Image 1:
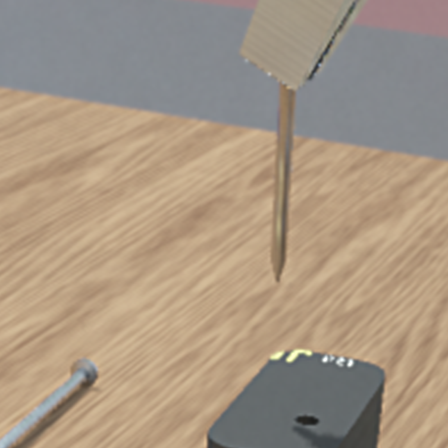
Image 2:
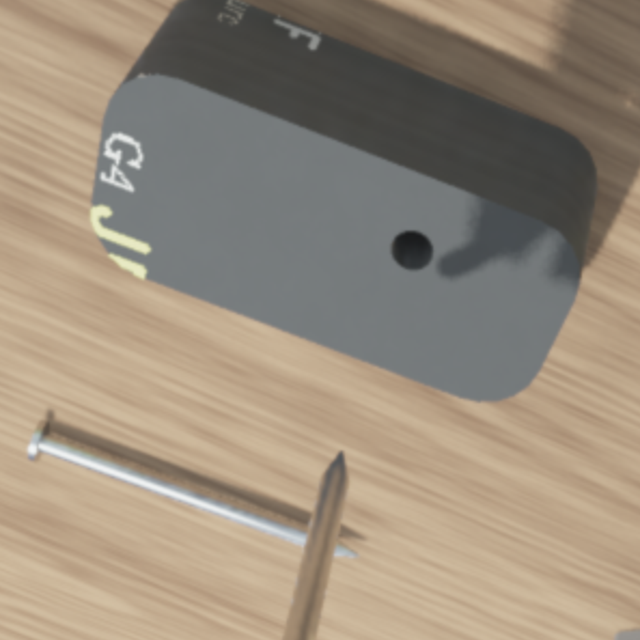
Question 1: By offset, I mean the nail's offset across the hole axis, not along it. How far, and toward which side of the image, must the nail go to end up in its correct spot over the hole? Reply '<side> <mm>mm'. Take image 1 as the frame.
right 8mm
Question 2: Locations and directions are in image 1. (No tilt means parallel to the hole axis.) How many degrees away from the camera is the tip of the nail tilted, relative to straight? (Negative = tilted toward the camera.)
4°
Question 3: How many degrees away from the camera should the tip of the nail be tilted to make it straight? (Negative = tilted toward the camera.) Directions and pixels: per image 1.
-4°
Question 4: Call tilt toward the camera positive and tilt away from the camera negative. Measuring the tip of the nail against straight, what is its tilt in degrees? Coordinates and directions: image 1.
-4°
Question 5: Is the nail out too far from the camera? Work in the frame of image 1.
Yes
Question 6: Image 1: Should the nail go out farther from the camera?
No
